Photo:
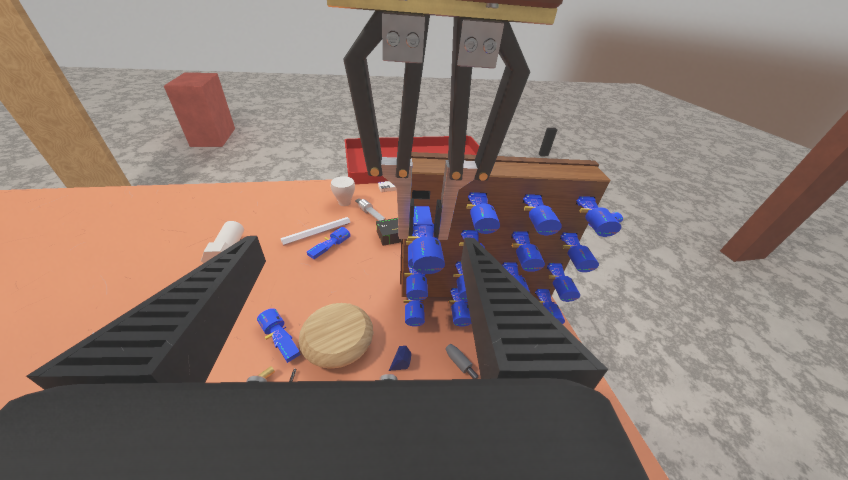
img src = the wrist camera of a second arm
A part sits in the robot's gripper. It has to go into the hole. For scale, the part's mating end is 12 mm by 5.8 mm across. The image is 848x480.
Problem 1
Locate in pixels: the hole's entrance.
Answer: [421, 194]
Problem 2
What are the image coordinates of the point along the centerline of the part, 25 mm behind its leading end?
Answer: [423, 231]
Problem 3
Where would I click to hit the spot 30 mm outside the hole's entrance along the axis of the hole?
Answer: [422, 217]
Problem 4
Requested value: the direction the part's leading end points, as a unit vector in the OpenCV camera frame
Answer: [-0.10, -0.64, 0.76]
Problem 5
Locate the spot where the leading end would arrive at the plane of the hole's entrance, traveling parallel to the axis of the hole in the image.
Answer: [419, 189]
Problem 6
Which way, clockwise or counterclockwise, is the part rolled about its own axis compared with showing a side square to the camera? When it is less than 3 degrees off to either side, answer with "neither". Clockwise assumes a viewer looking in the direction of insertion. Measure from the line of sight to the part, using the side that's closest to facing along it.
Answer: clockwise
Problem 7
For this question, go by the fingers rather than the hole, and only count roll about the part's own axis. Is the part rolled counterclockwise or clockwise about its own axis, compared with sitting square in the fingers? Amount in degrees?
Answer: 0 degrees
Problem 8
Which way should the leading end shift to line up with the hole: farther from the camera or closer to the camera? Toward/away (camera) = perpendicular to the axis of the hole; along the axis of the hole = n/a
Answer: farther
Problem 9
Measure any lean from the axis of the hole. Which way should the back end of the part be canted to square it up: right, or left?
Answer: It should be canted left.
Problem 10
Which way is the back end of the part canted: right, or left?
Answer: It's canted right.
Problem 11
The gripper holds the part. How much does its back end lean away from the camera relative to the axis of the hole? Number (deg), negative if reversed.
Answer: 0
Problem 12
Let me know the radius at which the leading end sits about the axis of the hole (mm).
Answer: 5
